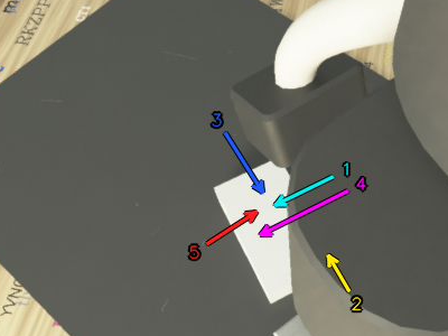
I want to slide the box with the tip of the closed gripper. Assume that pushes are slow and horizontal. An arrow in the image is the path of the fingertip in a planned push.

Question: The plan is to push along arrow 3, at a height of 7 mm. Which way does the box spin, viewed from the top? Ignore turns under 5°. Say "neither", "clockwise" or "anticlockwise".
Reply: neither
